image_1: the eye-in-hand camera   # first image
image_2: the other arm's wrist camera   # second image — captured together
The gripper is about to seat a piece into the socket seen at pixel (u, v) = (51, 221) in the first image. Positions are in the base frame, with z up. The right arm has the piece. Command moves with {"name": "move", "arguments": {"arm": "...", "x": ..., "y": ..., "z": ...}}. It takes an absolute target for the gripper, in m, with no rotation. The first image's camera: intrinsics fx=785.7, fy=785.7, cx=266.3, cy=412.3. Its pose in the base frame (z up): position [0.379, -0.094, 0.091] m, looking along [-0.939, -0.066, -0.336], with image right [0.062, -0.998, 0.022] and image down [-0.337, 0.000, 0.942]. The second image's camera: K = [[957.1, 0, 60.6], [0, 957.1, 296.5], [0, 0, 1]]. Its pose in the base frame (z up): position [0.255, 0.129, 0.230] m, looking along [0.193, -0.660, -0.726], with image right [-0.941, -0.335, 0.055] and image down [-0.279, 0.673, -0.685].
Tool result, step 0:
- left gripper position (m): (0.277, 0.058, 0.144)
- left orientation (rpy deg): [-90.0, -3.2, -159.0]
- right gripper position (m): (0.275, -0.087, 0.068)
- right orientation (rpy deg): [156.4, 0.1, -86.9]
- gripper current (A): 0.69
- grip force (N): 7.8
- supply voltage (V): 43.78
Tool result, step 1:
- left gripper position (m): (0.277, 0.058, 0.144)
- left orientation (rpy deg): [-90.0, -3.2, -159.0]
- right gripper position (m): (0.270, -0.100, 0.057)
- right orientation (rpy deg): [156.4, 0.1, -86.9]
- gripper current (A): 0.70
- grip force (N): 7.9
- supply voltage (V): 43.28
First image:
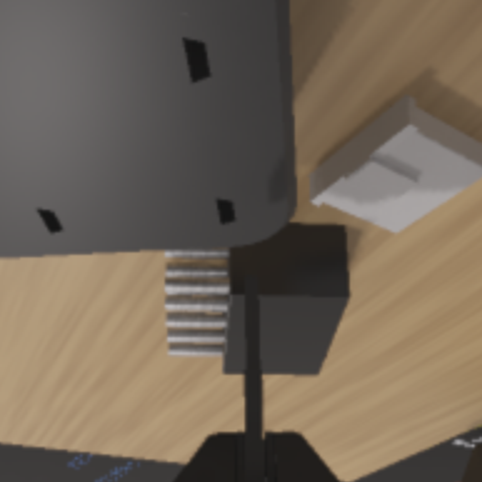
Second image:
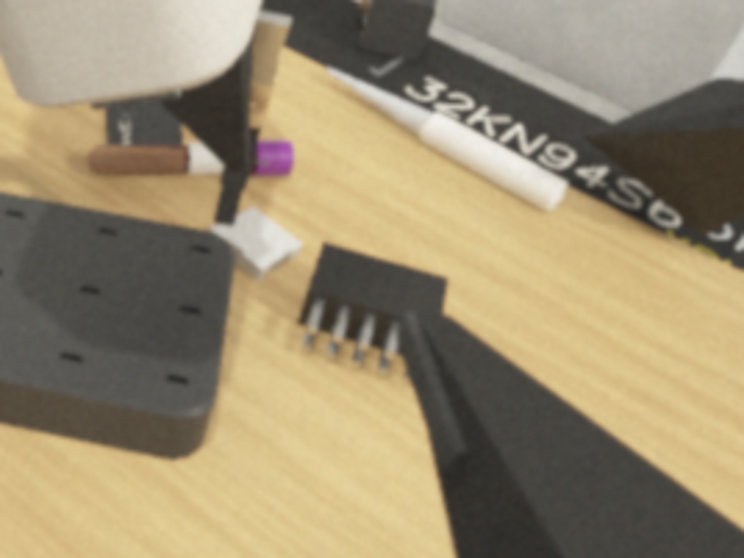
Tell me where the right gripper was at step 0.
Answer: (0.275, -0.087, 0.068)
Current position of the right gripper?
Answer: (0.270, -0.100, 0.057)
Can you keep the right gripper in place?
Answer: {"name": "move", "arguments": {"arm": "right", "x": 0.270, "y": -0.100, "z": 0.057}}
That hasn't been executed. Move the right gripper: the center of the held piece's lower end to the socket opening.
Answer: {"name": "move", "arguments": {"arm": "right", "x": 0.272, "y": -0.069, "z": 0.048}}
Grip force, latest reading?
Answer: 7.9 N
